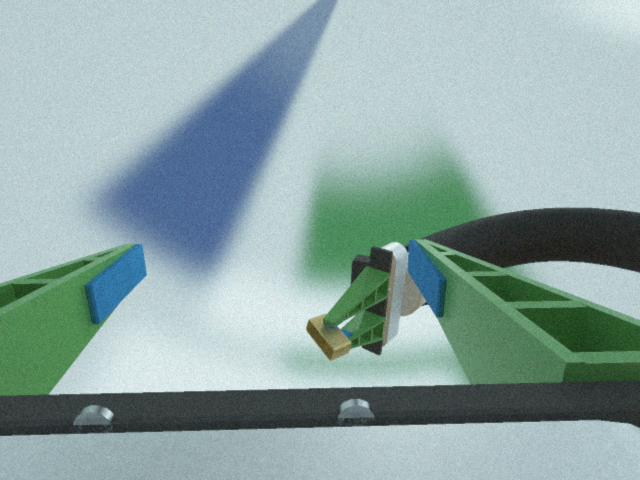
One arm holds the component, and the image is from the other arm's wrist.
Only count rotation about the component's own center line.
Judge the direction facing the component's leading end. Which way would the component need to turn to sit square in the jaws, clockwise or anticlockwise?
Anticlockwise
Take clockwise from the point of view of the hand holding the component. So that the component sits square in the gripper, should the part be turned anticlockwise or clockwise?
Clockwise
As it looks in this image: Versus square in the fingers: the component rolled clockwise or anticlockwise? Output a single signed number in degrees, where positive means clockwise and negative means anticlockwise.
18
